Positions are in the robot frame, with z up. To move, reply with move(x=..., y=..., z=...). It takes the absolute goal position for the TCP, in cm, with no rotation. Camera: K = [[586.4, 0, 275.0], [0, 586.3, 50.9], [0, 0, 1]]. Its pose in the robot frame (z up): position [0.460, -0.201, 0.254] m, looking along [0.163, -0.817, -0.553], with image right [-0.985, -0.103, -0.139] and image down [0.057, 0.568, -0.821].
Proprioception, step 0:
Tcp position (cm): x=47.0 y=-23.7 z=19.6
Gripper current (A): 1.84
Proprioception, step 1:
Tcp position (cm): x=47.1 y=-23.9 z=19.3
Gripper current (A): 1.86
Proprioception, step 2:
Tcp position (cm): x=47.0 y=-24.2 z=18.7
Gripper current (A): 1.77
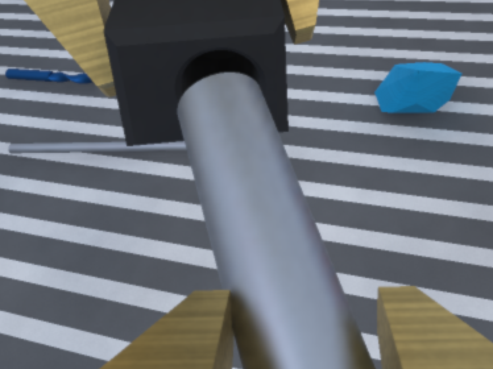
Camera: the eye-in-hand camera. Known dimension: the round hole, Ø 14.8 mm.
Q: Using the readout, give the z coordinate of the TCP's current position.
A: 18.7 cm
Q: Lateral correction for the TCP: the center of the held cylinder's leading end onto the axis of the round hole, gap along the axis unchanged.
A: move(x=47.0, y=-24.2, z=18.4)
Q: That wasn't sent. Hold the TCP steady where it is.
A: move(x=47.0, y=-24.2, z=18.7)
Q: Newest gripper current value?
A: 1.77 A
